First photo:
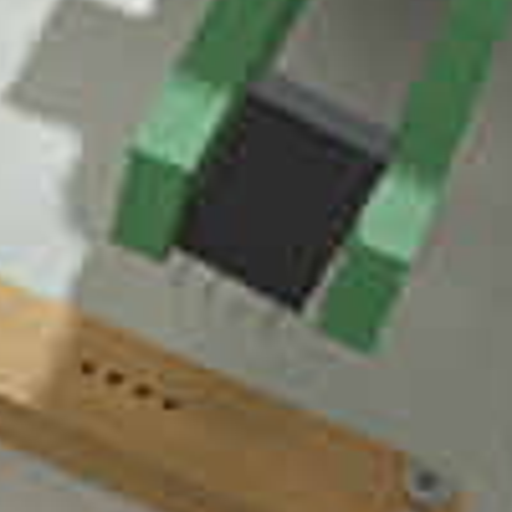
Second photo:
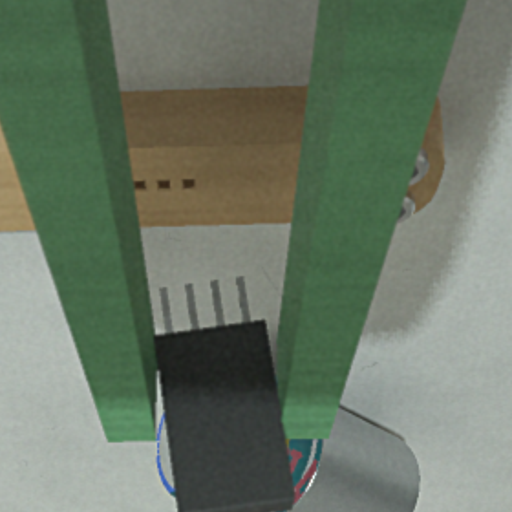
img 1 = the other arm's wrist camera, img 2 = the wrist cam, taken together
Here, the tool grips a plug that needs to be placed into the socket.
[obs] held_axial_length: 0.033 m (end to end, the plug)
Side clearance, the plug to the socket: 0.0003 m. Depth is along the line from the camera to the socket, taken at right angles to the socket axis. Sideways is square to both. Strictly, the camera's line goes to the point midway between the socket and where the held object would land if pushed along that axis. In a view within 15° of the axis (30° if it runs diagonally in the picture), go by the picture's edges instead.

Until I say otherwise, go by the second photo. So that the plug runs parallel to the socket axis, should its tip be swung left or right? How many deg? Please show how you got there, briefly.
Tip at [201, 284]
30 mm back along its center line: [233, 492]
If it were straight, that would be at [202, 494]
The difference has a component of 30.4 px right
At about 7.72 px/mm, that's 30.4 / 7.72 = 3.9 mm
Its back end leans asin(3.9 / 30) = 7° that way, so its tip points left
Answer: 7° right
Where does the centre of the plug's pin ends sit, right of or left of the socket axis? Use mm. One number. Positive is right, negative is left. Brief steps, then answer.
Tip at [201, 284], socket at [152, 185]
Gap along the axis ≈ 16.7 mm
Pushed straight in, it lands at [200, 176]
Its miss has a component of 48.6 px right
Scale that way ≈ 7.1 px/mm
Offset = 48.6 / 7.1 = 6.8 mm
Answer: 6.8
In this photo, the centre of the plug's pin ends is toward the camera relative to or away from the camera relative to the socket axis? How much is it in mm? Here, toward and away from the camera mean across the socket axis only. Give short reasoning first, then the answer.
The second photo: tip at [201, 284], socket at [152, 185]
The first photo: tip at [219, 309], socket at [129, 384]
Let g be the gap along the axis, d the offset away from the second photo's camera, and s the offset to the right in the second photo
s ≈ 6.8 mm
In the second photo it looks 11.3 mm out along the axis: 0.76 g + 0.65 d - 0.02 s = 11.3
In the first photo it looks 10.2 mm out along the axis: 0.6 g - 0.78 d - 0.19 s = 10.2
Solving: g = 16.7 mm, d = -1.9 mm
Answer: 1.9 mm toward
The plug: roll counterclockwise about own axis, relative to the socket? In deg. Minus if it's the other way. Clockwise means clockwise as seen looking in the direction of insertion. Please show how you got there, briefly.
Across its tip, its midline runs from [159, 290] to [243, 278]
Matched to the socket, that would run from [159, 290] to [243, 278]
So it's rolled about 0°
Answer: 0
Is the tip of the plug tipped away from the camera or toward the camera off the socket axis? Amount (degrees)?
0°
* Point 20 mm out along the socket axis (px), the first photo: [159, 274]
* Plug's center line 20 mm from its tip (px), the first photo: [281, 196]
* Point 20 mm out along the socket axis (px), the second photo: [151, 314]
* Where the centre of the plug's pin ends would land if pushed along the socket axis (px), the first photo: [190, 399]
